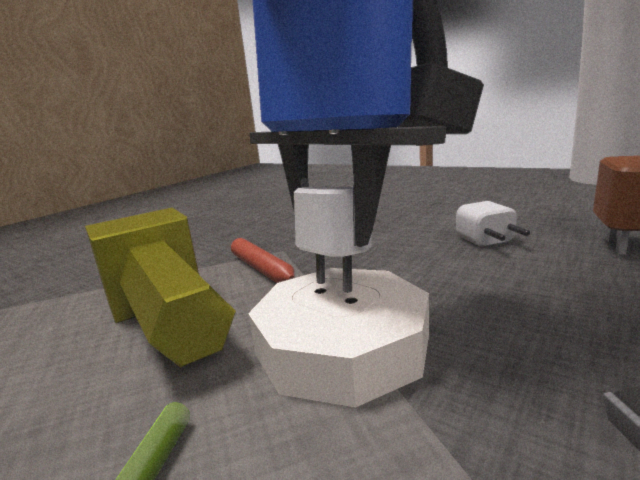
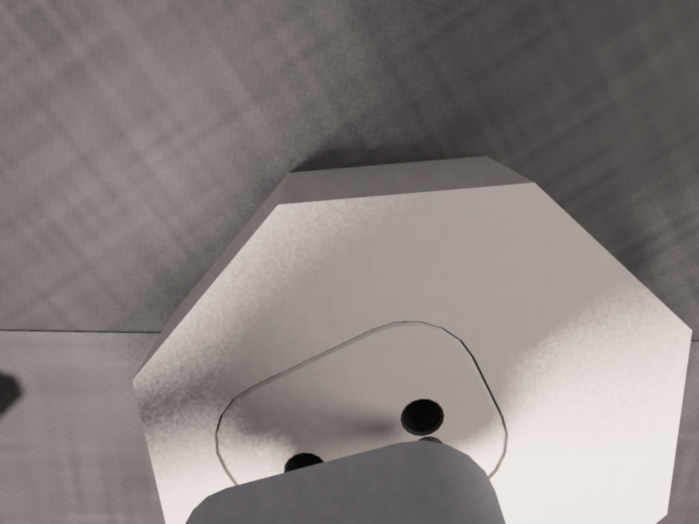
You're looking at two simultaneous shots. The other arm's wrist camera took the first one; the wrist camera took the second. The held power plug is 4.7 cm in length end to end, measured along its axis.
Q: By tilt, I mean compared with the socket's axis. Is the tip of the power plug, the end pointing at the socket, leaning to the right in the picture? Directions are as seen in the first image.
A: No
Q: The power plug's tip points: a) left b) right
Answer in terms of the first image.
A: a
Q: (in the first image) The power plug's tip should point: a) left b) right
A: b
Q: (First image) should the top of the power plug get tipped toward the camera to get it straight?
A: yes
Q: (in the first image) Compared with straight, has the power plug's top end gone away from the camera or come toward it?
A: Away
